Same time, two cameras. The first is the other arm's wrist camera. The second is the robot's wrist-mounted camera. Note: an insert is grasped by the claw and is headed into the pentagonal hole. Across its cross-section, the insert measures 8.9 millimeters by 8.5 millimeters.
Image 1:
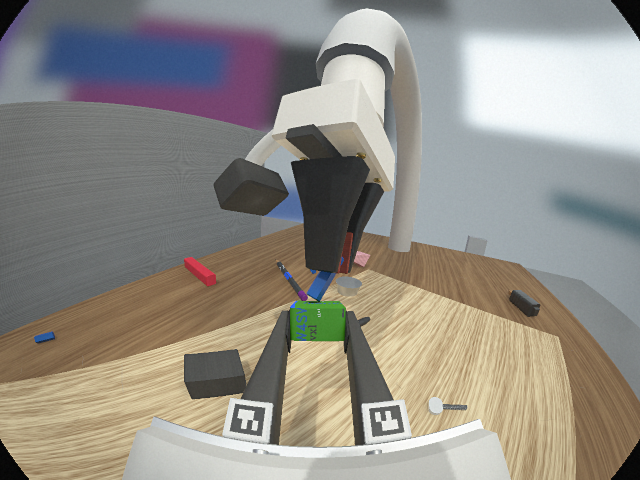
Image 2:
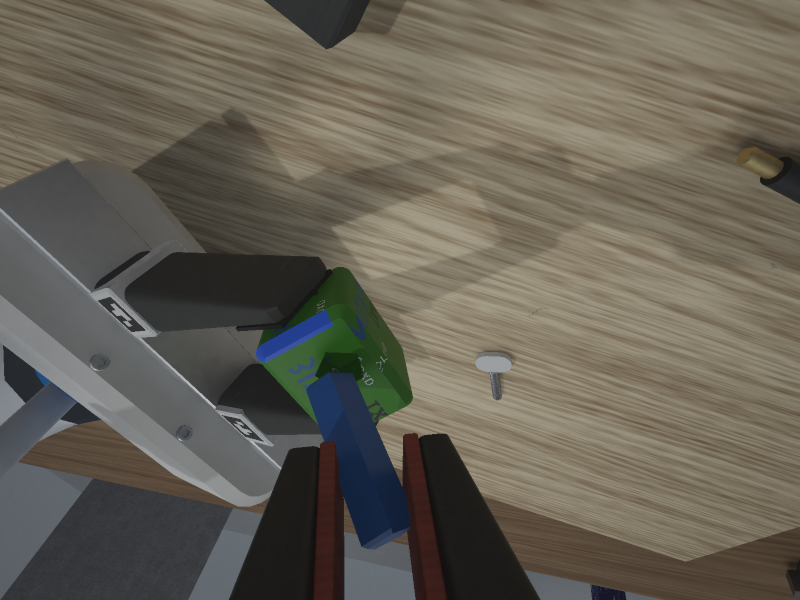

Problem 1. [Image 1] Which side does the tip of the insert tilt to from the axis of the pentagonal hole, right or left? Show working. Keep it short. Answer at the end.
Tip at [312, 297]
10 mm back along its center line: [321, 282]
If it were straight, that would be at [312, 279]
The difference has a component of 9.2 px right
At about 1.83 px/mm, that's 9.2 / 1.83 = 5.0 mm
Its tail end leans asin(5.0 / 10) = 30° that way, so its tip points left
Final answer: Left
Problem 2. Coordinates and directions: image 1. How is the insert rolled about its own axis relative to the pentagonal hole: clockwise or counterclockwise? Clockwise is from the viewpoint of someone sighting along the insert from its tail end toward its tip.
Clockwise
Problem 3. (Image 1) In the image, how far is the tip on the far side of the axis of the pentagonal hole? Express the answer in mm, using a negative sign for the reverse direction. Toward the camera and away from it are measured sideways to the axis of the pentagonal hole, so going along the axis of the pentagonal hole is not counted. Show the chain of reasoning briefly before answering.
Image 1: tip at [312, 297], pentagonal hole at [313, 302]
Image 2: tip at [328, 382], pentagonal hole at [340, 370]
Let g be the gap along the axis, d the offset away from image 1's camera, and s the offset to the right in image 1
s ≈ -0.5 mm
In image 1 it looks 2.3 mm out along the axis: 0.99 g + 0.11 d = 2.3
In image 2 it looks -2.1 mm across the axis (right is positive): 0.82 d + 0.57 s = -2.1
Solving: g = 2.6 mm, d = -2.2 mm
Final answer: -2.2
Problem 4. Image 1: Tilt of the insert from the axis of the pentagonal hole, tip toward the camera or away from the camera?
Toward
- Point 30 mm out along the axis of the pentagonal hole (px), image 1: [313, 248]
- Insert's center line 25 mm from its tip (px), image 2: [382, 518]
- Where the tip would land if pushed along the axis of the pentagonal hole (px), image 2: [329, 373]
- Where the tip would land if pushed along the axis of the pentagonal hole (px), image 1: [312, 302]
